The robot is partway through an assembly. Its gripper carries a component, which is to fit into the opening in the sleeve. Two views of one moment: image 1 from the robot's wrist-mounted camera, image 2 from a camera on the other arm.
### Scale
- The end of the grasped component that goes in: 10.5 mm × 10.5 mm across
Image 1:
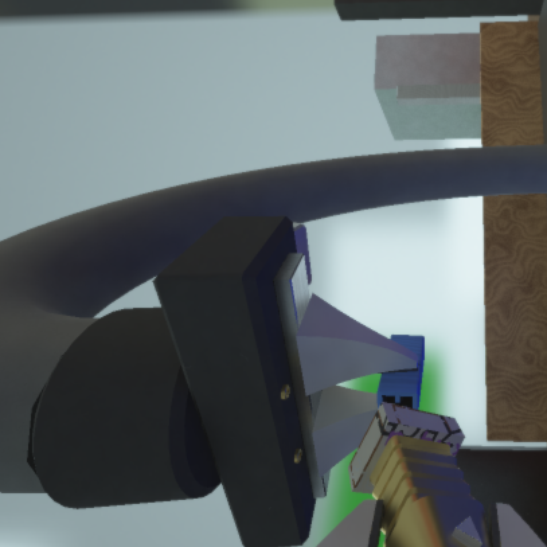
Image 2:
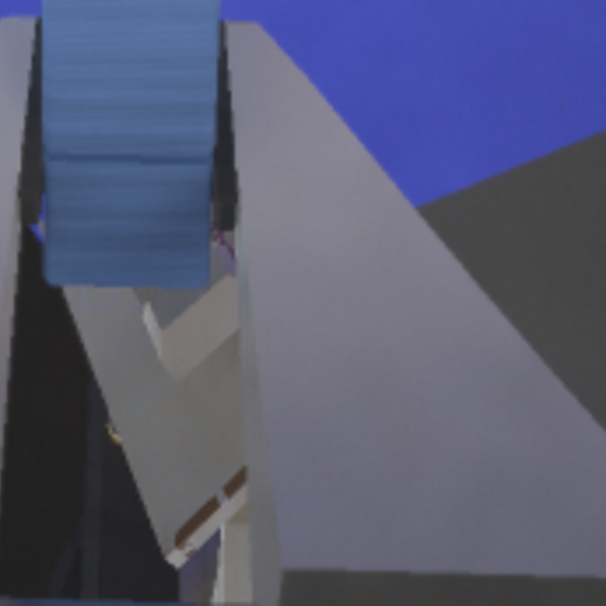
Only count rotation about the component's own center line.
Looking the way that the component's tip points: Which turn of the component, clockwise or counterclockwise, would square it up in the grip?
counterclockwise
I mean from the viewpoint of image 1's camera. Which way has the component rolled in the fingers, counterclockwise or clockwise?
clockwise
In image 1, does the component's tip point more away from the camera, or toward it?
away
